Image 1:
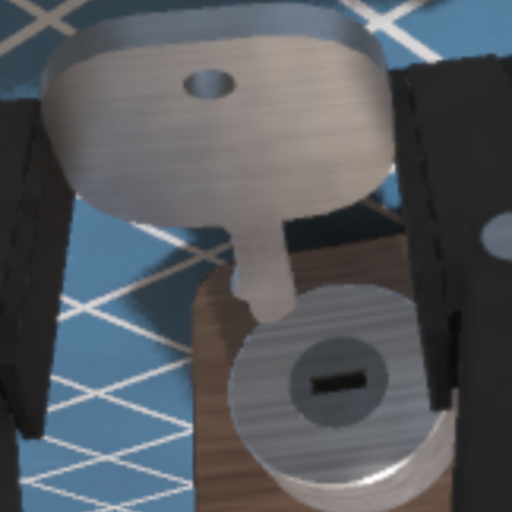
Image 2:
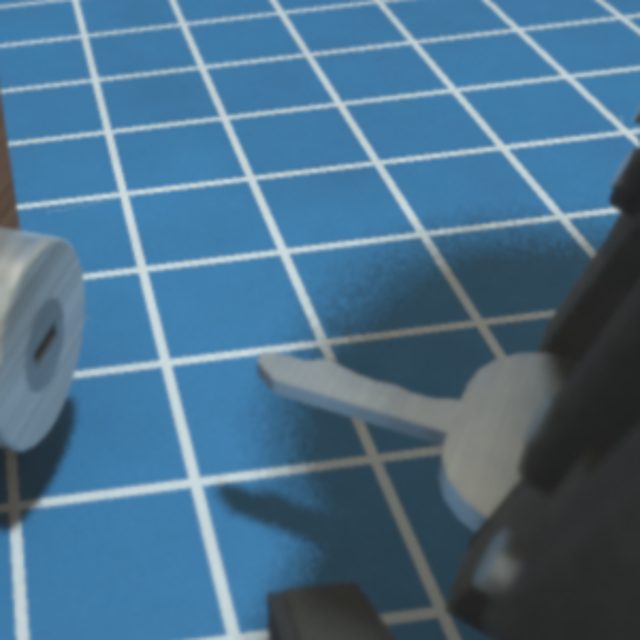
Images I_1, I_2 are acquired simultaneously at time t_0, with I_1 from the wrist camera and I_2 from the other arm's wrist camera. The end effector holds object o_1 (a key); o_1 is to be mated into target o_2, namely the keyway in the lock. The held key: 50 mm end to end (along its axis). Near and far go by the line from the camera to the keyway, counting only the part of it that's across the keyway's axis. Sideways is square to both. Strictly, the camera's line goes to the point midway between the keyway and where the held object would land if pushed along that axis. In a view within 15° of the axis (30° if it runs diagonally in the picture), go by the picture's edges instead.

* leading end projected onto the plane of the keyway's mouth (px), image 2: (49, 321)
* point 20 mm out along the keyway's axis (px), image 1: (301, 319)
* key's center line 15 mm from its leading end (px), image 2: (384, 399)
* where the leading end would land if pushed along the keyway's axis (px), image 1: (323, 400)
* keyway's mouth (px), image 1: (338, 381)
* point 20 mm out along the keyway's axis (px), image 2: (195, 375)
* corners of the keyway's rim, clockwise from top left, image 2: (54, 321), (56, 336), (35, 370), (33, 354)
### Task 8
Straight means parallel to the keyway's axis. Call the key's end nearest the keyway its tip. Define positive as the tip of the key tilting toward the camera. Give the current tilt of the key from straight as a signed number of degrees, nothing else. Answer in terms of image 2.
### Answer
-6
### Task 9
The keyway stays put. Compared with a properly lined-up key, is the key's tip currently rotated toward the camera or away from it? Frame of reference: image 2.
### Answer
The tip is rotated 6° away from the camera.
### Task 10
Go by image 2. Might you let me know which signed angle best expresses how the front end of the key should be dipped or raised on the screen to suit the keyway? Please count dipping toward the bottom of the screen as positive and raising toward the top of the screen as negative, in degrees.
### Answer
+6°
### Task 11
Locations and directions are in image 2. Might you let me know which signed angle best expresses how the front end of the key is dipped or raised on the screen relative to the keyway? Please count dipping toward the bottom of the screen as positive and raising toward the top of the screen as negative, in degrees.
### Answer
-6°
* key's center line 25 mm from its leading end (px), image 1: (239, 197)
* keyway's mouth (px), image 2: (45, 345)
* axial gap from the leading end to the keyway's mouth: 27.4 mm
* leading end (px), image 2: (259, 362)
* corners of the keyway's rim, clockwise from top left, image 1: (310, 376), (365, 368), (366, 387), (311, 395)
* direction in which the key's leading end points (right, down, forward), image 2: [-0.86, -0.27, 0.43]
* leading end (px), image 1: (267, 313)
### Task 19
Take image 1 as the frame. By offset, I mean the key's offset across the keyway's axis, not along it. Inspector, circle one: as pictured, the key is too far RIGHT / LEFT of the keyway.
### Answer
Left
